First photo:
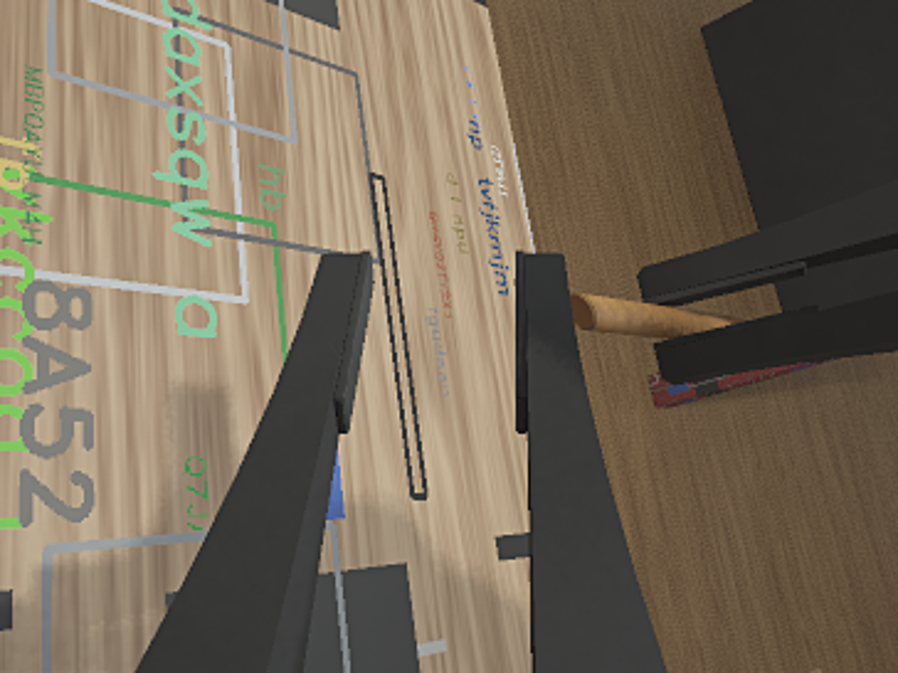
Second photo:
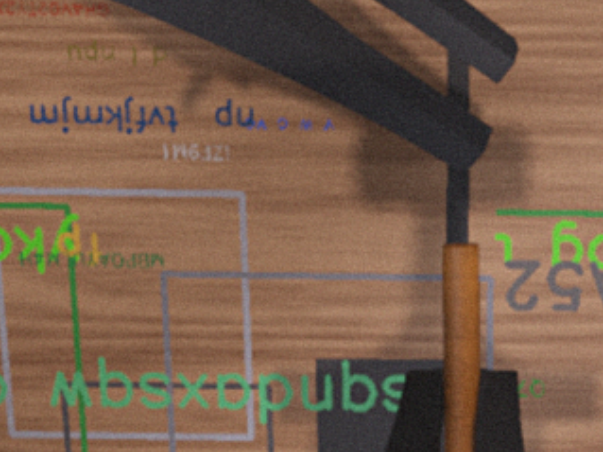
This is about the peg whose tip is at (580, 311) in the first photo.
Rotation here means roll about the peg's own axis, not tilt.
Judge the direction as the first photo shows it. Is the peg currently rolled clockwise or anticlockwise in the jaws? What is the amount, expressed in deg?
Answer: 29.1 deg anticlockwise
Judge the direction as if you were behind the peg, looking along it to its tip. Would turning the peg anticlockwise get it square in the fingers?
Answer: Yes
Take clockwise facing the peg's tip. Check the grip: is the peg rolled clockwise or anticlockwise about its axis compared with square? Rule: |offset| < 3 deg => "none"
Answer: Anticlockwise
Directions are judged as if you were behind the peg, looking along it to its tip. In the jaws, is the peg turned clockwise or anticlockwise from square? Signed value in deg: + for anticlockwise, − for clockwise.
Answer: -29.1
